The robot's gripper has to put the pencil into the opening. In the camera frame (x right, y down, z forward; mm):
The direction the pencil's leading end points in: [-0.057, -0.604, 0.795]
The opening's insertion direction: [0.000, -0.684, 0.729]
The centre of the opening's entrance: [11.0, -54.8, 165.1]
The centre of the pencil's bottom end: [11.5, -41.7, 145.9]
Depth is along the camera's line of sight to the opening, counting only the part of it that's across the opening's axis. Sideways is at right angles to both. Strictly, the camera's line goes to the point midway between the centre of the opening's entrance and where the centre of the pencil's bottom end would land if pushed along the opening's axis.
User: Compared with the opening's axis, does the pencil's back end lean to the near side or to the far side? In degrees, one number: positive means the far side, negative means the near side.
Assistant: -5.4
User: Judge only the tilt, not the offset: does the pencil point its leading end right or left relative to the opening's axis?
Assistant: left
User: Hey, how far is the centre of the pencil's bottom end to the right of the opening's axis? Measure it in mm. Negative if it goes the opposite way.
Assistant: 1.1
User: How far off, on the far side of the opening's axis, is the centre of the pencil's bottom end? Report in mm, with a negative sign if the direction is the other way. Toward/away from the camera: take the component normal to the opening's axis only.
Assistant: -3.5
